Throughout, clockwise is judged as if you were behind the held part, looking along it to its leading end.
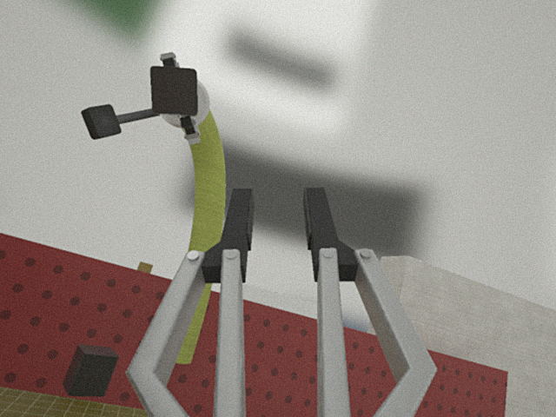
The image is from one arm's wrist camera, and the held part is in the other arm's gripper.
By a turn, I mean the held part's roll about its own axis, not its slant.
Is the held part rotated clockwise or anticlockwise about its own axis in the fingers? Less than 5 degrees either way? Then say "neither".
Anticlockwise
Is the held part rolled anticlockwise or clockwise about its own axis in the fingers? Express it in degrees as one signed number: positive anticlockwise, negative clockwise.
15
